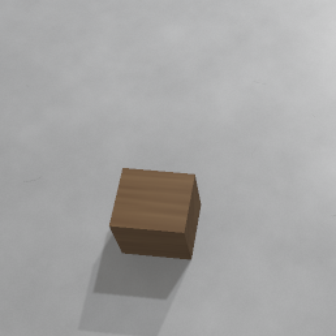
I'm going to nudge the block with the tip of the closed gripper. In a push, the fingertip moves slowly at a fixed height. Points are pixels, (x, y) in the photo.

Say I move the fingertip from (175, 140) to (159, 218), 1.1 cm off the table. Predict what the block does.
It slides along with almost no turn.
